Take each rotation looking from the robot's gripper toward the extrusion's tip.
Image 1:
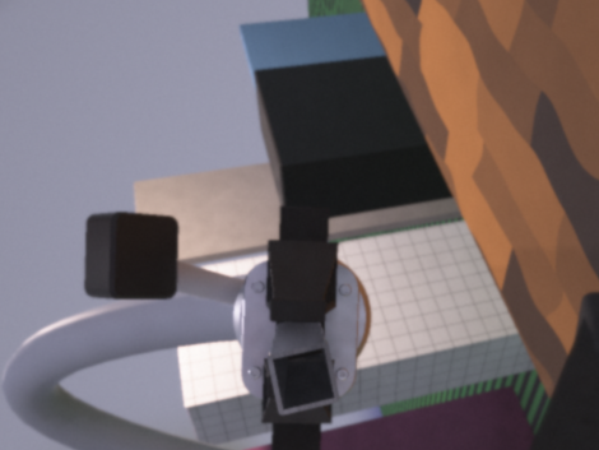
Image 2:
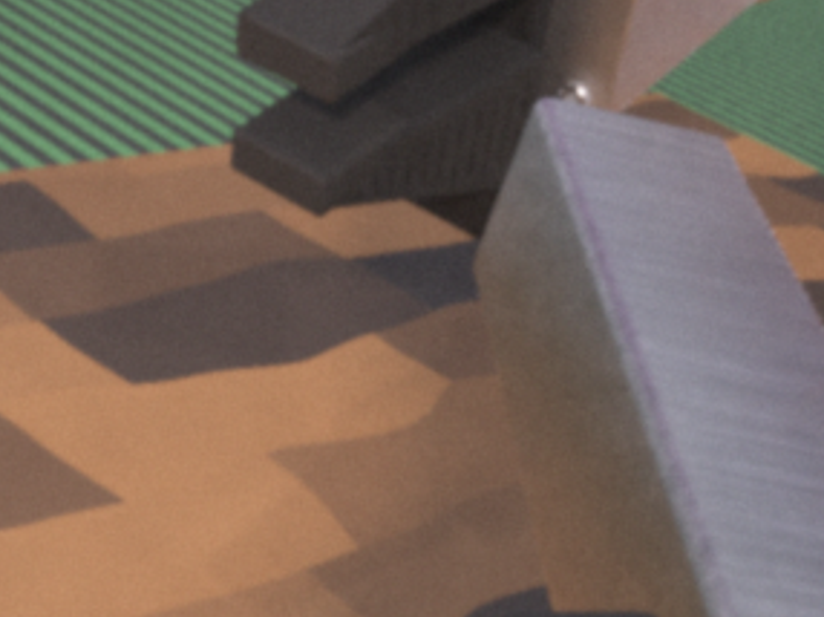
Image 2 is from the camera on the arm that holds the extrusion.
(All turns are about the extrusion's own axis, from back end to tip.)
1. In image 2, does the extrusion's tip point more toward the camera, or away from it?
Away

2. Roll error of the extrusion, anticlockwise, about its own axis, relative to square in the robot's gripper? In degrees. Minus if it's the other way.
-14
